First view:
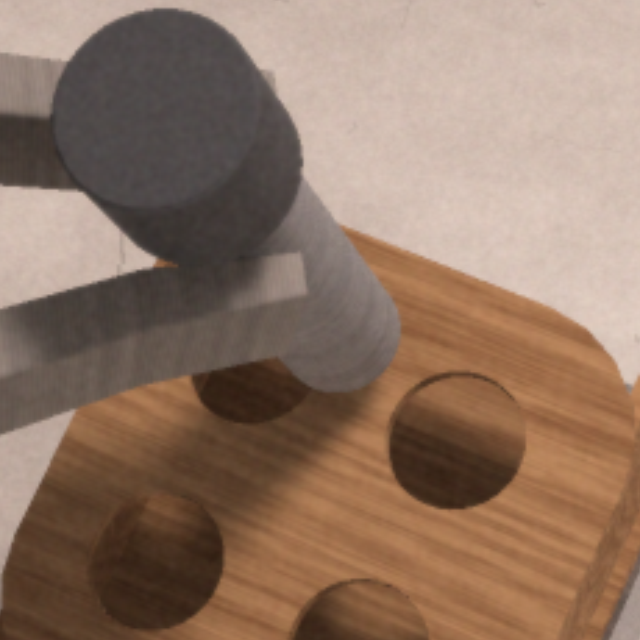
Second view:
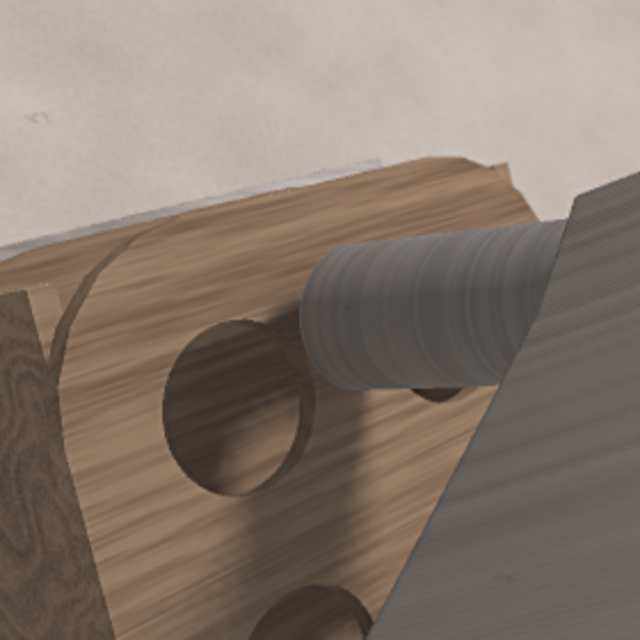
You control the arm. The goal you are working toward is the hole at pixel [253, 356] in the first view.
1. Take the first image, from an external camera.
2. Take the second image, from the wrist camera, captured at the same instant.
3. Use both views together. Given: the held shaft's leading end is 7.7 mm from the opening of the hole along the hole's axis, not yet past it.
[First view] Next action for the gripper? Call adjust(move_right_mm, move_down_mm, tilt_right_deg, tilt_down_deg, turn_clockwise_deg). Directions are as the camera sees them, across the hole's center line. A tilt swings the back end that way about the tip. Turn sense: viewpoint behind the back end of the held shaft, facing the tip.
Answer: adjust(-13.8, 0.4, 0, -3, 0)
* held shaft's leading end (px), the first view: (339, 332)
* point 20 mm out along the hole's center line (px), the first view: (218, 313)
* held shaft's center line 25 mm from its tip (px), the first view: (298, 283)
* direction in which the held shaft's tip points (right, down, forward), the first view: [0.18, 0.26, 0.95]
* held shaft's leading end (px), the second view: (359, 316)
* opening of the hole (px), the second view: (242, 406)
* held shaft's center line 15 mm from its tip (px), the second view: (453, 309)
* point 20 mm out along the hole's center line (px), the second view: (362, 396)
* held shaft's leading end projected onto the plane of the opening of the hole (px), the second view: (316, 322)
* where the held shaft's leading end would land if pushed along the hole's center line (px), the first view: (350, 348)
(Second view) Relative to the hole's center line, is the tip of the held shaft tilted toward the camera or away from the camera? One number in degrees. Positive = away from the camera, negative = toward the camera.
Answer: -1
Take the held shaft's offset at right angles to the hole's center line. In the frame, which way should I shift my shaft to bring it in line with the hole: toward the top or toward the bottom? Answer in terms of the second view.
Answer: bottom
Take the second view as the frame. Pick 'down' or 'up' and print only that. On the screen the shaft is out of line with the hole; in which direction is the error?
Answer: up
